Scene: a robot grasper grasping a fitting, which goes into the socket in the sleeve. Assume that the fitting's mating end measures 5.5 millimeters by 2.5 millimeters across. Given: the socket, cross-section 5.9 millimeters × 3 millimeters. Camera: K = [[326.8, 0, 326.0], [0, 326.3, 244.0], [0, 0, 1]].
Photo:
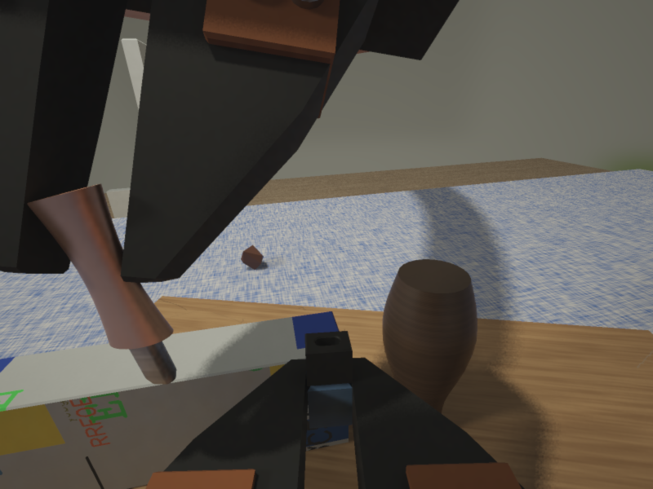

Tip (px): [164, 379]
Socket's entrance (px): [327, 340]
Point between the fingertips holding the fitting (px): [91, 277]
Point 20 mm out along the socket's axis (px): [325, 261]
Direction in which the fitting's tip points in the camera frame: [0.24, 0.91, 0.35]
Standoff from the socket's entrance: 1.03 cm
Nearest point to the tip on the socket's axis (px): [326, 301]
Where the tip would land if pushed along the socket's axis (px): [176, 428]
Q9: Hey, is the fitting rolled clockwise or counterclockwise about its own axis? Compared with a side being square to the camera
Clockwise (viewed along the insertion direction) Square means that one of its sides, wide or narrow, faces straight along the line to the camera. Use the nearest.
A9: Counterclockwise
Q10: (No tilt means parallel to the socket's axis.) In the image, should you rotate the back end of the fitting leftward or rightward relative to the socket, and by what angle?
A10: Rightward, 12.5°
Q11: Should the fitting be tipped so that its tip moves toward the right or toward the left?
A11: Its tip should move toward the left.
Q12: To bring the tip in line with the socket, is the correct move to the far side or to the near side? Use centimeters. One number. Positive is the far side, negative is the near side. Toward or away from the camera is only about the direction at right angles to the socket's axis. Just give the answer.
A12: +1.61
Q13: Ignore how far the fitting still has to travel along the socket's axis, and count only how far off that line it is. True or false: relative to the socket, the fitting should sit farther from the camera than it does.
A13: True
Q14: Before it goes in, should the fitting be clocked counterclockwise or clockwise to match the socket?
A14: counterclockwise
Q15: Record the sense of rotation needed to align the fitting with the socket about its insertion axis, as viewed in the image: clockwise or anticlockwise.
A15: anticlockwise
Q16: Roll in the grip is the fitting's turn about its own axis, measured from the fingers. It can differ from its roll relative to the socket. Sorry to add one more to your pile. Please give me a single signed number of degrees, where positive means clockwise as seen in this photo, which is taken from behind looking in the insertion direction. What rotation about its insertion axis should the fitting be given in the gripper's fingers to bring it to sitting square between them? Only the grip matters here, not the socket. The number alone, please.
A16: -20.3
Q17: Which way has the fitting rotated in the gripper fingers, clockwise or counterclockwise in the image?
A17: Clockwise
